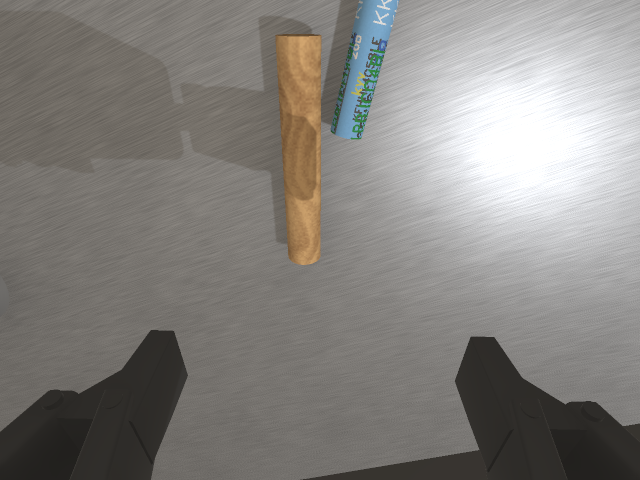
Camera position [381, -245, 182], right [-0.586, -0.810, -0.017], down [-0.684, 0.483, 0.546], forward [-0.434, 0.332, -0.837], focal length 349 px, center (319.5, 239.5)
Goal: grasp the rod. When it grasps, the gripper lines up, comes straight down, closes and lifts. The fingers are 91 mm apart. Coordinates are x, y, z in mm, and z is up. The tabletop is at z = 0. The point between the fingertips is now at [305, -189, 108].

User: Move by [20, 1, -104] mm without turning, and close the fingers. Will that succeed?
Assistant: Yes

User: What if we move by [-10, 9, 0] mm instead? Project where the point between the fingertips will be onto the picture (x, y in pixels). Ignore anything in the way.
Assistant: [316, 383]

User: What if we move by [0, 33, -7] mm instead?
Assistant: [249, 374]

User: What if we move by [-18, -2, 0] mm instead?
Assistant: [354, 383]
